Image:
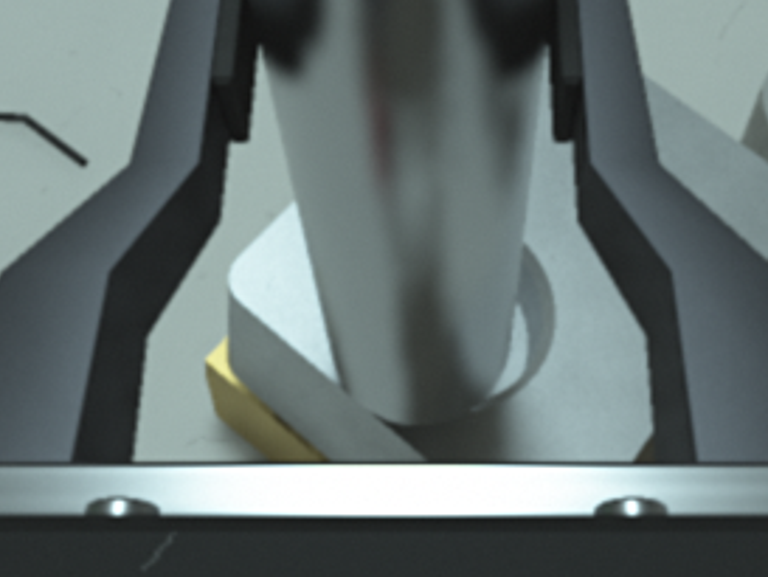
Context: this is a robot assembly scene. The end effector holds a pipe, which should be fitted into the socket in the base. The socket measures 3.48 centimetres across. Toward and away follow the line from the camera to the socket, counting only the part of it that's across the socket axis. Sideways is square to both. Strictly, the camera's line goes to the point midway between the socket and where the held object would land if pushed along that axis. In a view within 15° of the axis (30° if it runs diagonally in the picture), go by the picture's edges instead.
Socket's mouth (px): (452, 305)
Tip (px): (420, 333)
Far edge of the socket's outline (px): (483, 226)
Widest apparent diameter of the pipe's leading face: 182 px
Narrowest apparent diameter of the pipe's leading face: 174 px
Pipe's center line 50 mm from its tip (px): (413, 202)
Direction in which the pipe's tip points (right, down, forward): [0.00, 0.56, 0.83]
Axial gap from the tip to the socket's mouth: 12.2 mm
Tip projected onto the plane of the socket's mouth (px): (410, 358)
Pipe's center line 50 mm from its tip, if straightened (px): (471, 202)

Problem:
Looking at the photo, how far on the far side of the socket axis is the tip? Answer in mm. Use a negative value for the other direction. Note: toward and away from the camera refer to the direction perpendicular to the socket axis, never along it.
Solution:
-12.4

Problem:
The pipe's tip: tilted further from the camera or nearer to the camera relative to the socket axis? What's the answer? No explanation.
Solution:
Further

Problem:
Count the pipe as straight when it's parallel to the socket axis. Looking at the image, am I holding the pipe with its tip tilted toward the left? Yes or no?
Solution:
No
